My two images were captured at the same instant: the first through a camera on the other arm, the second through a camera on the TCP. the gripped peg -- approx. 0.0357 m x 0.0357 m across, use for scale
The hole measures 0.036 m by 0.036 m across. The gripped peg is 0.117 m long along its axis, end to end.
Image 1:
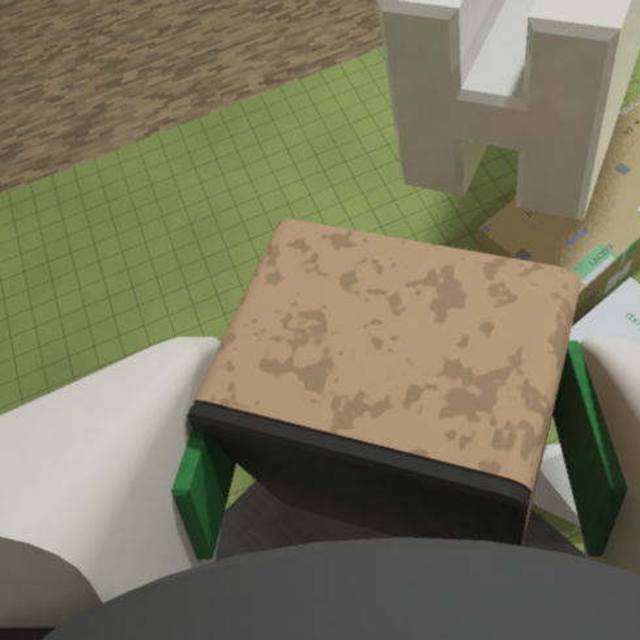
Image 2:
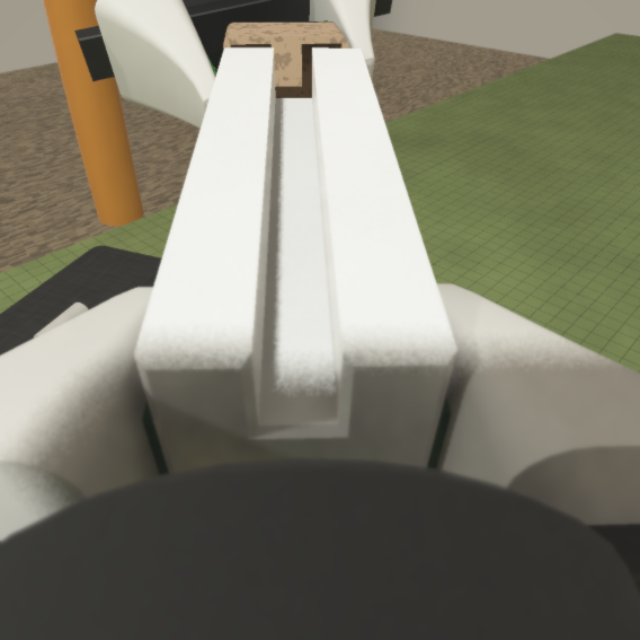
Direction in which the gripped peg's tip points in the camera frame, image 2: [-0.04, -0.68, 0.73]
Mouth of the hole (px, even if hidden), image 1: (433,325)

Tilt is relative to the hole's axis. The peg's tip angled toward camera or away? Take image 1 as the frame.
toward

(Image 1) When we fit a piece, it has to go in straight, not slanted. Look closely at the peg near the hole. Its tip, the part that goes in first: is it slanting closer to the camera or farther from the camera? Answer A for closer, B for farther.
A

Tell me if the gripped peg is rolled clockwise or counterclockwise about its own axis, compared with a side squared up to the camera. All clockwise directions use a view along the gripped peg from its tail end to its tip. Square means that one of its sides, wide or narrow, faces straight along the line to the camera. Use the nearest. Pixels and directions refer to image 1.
Clockwise
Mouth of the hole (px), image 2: (287,102)
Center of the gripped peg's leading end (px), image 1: (488,125)
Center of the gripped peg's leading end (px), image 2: (293,115)
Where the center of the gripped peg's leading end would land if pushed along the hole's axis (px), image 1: (428,303)

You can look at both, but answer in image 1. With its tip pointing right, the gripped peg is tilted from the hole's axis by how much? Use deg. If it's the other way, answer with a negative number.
-4

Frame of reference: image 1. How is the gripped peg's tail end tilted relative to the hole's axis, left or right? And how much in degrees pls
Right, 4°

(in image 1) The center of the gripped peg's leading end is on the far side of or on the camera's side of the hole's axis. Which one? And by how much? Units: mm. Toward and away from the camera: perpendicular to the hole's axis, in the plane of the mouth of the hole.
Camera's side, 6 mm
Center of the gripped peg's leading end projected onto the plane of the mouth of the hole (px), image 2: (287,84)
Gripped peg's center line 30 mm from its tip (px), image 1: (537,19)
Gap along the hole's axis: 35 mm
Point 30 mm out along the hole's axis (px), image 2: (292,130)

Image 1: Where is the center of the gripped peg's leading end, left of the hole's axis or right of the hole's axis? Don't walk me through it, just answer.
Left

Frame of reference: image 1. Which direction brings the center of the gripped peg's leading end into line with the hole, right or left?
Right
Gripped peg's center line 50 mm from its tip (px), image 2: (295,202)
